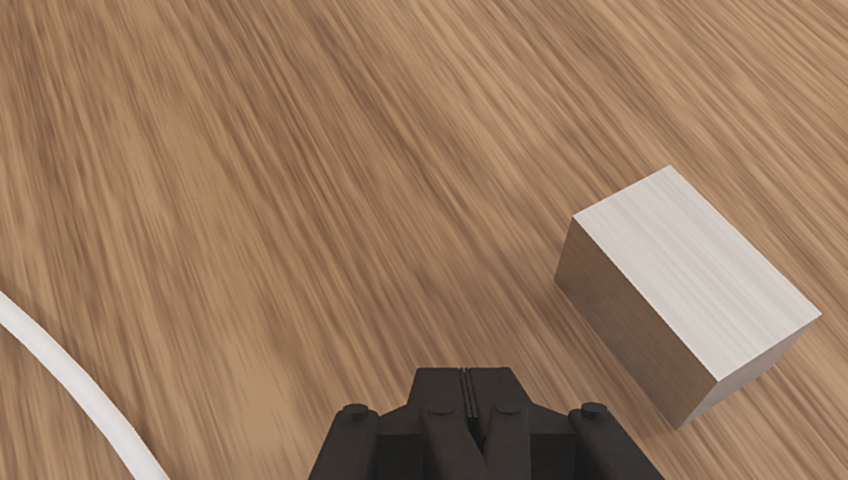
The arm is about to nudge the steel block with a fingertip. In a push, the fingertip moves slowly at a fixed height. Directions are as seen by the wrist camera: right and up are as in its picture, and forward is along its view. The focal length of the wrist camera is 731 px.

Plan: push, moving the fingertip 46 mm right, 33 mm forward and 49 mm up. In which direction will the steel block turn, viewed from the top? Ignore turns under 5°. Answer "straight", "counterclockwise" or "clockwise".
clockwise

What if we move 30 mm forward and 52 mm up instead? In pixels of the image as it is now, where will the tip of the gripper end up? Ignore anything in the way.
(457, 184)
